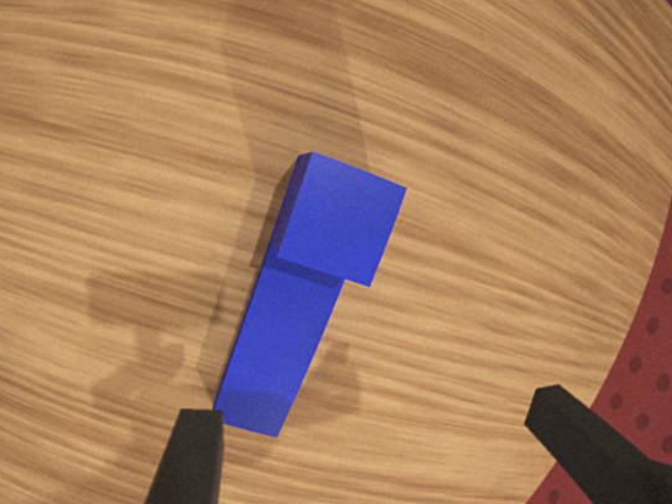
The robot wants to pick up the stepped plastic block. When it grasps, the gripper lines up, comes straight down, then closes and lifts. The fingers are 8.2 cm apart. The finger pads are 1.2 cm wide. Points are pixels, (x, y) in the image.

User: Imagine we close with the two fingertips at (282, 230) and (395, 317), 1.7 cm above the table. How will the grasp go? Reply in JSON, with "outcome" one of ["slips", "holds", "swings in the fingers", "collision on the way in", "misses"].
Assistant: {"outcome": "collision on the way in"}
